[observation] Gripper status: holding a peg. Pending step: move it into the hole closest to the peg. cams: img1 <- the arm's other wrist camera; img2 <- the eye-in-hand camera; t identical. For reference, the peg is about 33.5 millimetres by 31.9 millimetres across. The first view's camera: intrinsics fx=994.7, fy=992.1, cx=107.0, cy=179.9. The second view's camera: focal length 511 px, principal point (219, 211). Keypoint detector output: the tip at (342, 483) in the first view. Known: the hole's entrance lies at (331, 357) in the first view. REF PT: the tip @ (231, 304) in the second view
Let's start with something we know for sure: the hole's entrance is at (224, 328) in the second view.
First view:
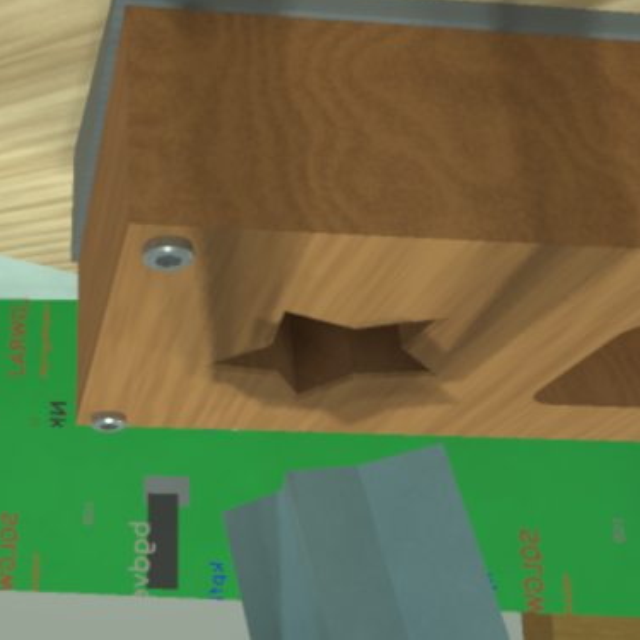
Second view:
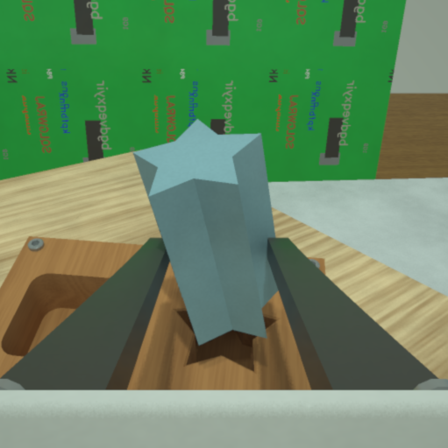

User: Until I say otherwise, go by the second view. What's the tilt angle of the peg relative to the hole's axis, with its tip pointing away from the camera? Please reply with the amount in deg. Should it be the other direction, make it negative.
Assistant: -1
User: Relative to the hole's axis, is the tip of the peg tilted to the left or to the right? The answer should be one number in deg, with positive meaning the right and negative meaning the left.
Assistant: 10
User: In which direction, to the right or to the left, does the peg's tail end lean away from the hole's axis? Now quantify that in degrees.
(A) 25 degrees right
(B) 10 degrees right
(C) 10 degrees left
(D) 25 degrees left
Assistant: C
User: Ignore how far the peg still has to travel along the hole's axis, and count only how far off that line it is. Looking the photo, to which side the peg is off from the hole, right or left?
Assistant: Right
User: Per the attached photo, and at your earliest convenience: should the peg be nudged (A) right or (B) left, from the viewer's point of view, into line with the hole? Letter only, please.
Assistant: B
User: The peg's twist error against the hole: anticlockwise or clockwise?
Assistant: The twist error is anticlockwise.
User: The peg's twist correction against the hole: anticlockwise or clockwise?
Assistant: The twist correction is clockwise.
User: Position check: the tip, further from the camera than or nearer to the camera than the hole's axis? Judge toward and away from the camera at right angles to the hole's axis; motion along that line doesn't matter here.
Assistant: nearer
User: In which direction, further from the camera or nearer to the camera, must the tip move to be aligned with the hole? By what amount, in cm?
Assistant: further, 0.59 cm
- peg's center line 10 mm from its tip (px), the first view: (363, 557)
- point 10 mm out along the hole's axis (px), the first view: (339, 419)
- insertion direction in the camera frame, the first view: [0.00, -0.86, 0.52]
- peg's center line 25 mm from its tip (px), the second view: (218, 250)
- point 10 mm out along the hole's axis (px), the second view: (224, 310)
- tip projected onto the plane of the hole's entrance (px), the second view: (231, 342)
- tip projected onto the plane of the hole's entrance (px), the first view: (324, 342)
